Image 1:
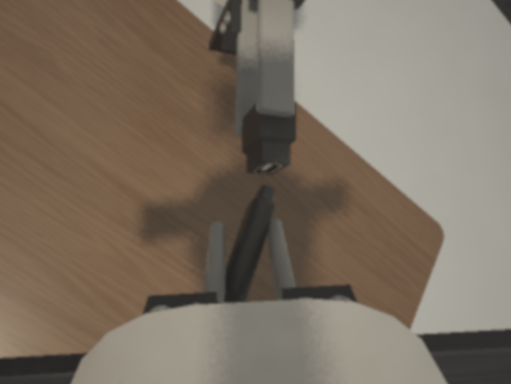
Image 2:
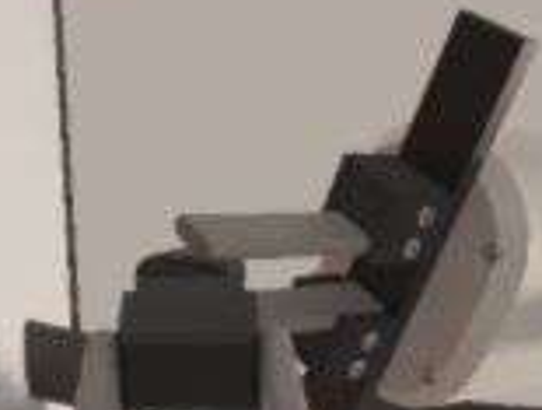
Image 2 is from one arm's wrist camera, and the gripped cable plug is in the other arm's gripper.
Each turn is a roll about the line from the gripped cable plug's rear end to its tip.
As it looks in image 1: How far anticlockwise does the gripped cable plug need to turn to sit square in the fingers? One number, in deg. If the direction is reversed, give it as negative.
14
